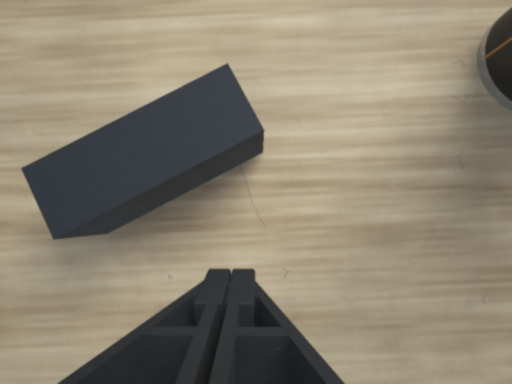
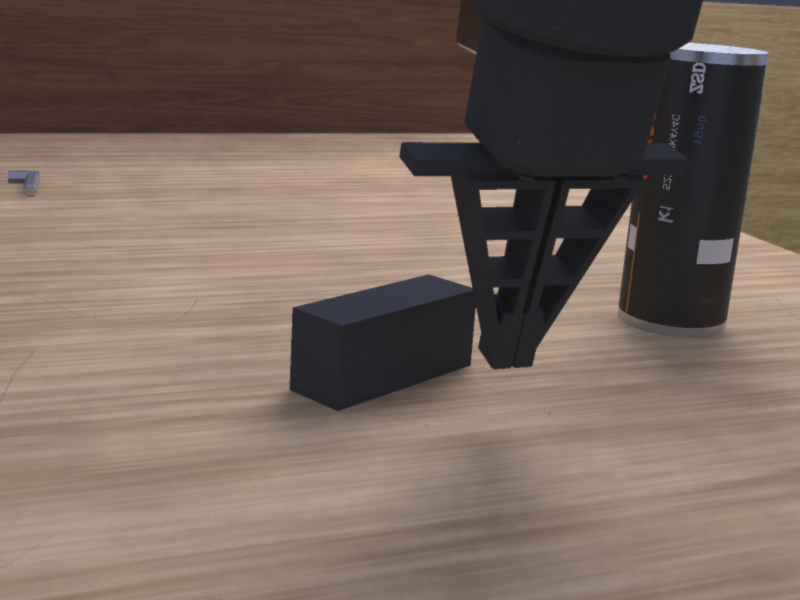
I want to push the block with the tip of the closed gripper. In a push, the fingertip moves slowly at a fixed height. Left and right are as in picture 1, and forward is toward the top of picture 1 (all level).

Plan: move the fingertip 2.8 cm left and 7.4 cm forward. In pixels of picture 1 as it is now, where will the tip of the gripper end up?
(161, 89)

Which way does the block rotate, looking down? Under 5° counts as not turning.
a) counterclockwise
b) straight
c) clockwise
a
